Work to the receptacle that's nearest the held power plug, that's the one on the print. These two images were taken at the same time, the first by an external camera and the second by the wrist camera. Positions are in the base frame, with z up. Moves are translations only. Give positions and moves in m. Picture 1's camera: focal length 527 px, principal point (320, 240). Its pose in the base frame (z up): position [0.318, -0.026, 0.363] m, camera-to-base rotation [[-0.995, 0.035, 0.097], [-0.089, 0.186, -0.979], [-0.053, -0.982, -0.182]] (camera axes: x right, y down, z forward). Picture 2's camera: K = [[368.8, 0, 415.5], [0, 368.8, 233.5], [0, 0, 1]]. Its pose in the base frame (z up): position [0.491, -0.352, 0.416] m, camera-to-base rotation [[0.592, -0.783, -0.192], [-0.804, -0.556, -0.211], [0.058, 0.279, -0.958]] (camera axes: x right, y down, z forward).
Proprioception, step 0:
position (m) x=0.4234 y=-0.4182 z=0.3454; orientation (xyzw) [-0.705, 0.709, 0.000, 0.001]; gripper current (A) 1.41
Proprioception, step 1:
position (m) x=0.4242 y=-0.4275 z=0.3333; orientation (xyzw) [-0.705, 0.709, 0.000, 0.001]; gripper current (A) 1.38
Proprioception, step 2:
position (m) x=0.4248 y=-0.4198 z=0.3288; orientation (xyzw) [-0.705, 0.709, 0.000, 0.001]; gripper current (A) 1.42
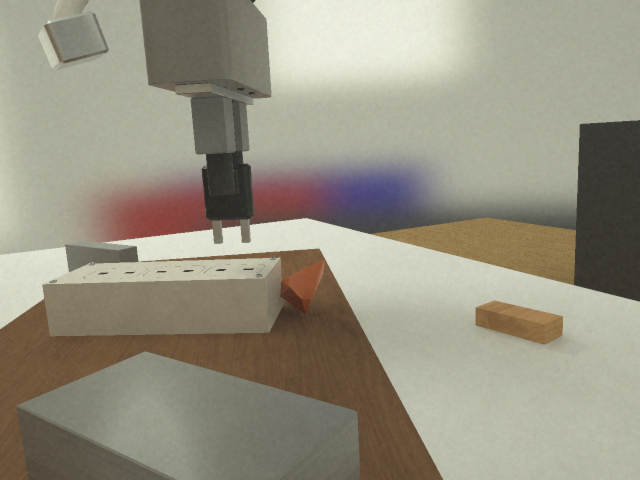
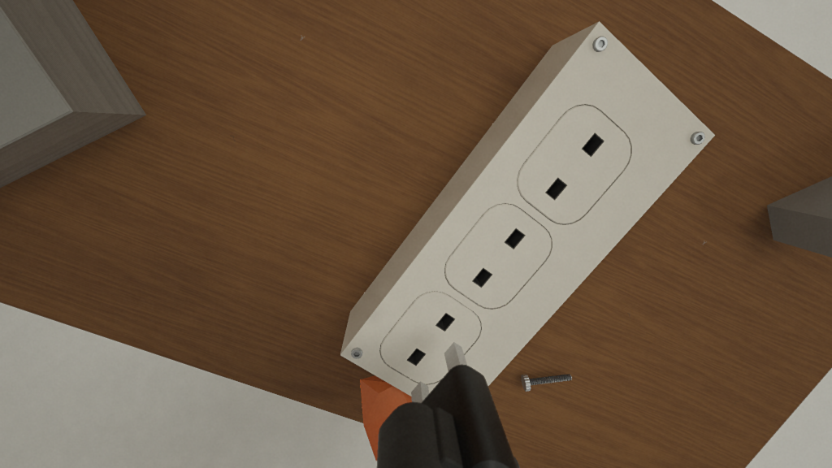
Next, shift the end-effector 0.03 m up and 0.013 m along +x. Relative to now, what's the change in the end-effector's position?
x=0.0130 y=0.0000 z=0.0300
